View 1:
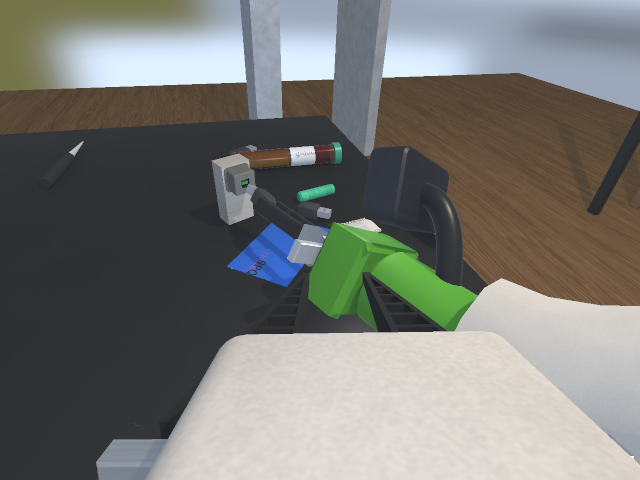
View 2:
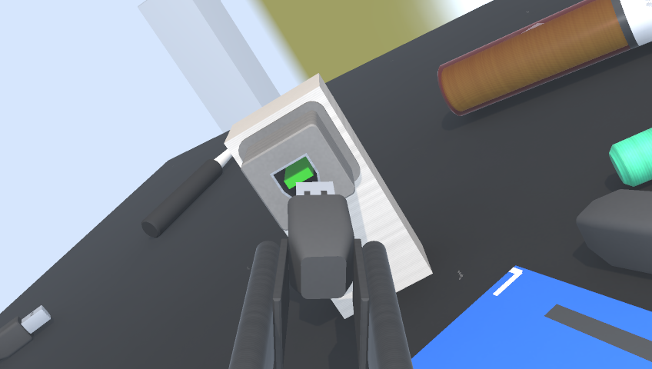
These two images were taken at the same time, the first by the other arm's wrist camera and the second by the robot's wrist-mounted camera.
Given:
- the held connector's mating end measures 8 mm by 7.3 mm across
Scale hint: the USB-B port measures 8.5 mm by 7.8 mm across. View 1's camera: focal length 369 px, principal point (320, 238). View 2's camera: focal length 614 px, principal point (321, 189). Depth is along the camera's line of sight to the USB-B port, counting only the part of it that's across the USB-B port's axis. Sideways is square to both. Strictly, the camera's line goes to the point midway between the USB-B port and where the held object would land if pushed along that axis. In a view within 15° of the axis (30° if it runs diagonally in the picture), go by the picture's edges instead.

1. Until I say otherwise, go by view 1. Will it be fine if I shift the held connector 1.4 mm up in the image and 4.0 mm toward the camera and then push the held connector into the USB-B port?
No. Swing the held connector's rear end 4° up in the image and 4° toward the camera, pivoting on its leading end. Roll it 31° counterclockwise, as seen from its rear end. Then make that move, and push it straight in.
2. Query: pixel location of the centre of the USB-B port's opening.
(245, 183)
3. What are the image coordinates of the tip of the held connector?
(250, 188)
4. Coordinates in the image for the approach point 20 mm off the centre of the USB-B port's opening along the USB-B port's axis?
(258, 192)
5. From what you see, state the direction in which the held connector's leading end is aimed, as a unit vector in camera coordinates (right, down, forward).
[-0.65, -0.53, 0.55]
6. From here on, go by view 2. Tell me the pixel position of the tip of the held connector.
(314, 196)
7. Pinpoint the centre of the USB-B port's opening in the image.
(298, 179)
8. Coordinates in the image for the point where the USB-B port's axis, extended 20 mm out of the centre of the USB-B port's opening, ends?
(296, 215)
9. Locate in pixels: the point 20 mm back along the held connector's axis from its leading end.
(319, 242)
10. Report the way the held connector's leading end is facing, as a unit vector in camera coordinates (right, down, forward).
[-0.06, -0.43, 0.90]
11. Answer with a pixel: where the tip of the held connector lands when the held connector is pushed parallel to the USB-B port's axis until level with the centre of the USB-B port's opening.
(314, 189)
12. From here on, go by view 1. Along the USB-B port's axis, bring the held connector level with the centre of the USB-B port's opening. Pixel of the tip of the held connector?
(247, 186)
